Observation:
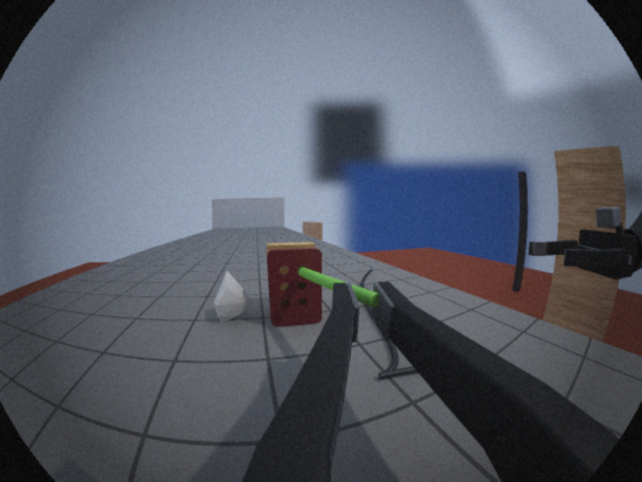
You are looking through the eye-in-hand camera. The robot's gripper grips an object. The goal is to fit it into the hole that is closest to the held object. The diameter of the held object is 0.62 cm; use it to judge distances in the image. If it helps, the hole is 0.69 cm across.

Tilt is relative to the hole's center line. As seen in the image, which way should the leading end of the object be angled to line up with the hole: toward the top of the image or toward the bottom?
top
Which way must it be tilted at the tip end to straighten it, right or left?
right
